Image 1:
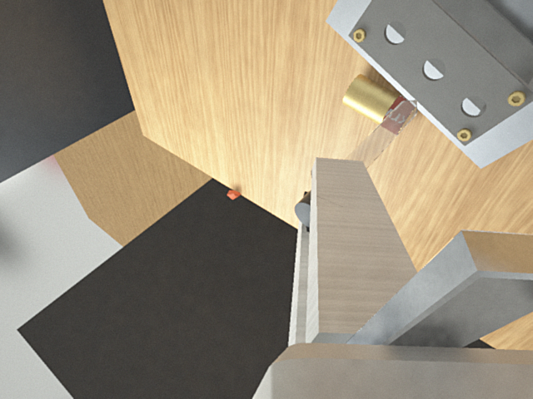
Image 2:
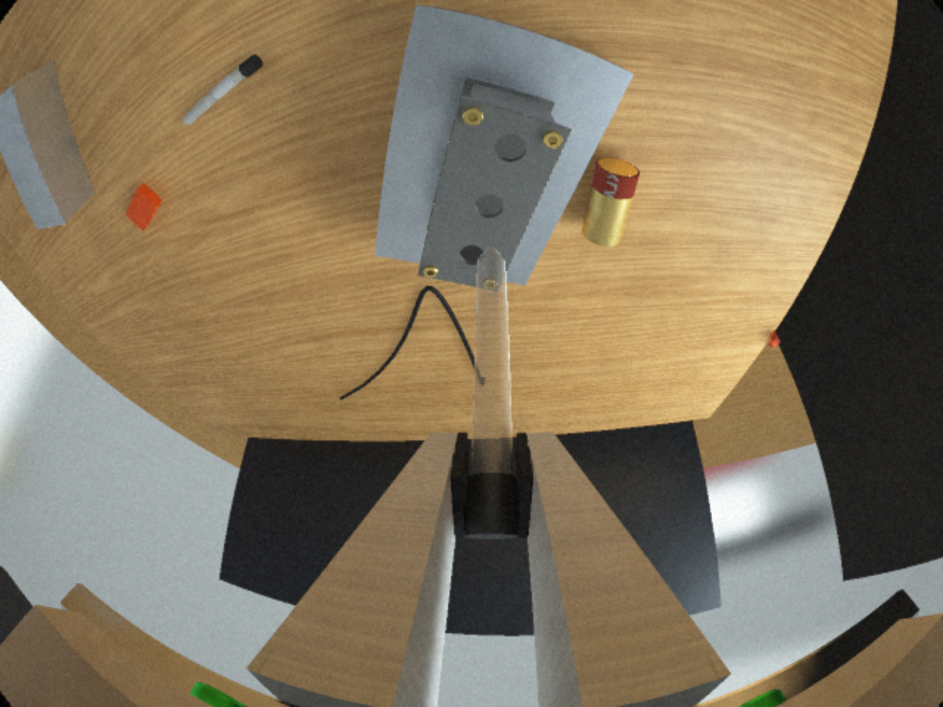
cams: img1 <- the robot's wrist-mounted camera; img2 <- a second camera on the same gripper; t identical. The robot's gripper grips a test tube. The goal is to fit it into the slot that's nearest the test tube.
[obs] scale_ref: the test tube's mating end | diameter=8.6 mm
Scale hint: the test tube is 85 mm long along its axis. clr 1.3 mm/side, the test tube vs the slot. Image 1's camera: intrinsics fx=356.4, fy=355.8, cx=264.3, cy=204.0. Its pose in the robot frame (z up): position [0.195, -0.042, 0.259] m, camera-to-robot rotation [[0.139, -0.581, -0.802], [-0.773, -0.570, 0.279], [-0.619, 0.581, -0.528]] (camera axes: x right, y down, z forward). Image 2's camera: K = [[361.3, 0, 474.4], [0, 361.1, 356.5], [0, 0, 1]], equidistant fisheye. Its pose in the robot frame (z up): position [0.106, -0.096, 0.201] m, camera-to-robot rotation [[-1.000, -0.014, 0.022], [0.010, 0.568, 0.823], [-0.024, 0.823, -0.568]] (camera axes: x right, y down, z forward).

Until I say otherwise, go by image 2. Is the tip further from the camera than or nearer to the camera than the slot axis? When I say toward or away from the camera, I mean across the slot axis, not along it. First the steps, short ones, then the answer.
Image 2: tip at [491, 247], slot at [489, 206]
Image 1: tip at [414, 102], slot at [433, 69]
Let g be the gap along the axis, d the offset away from image 2's camera, and s the offset to the right in image 2
s ≈ 0.4 mm
In image 2 it looks 13.5 mm out along the axis: 0.52 g + 0.85 d = 13.5
In image 1 it looks 3.9 mm across the axis (right is positive): -0.96 d + 0.27 s = 3.9
Solving: g = 32.4 mm, d = -4.0 mm
Final answer: Nearer
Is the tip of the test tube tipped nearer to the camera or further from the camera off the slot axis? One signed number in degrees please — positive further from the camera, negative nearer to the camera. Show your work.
Tip at [491, 247]
50 mm back along its center line: [492, 383]
If it were straight, that would be at [492, 382]
The difference has a component of 0.6 px further from the camera
At about 2.17 px/mm, that's 0.6 / 2.17 = 0.3 mm
Its rear end leans asin(0.3 / 50) = 0° that way
Final answer: 0
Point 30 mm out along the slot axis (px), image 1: [409, 95]
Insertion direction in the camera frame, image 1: [0.62, -0.58, 0.53]
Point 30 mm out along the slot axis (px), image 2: [489, 252]
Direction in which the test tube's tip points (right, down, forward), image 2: [0.02, -0.83, 0.56]
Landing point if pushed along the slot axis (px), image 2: [490, 197]
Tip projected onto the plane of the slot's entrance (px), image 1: [440, 74]
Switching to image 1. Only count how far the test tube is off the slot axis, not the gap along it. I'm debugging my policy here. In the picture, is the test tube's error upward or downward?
Downward
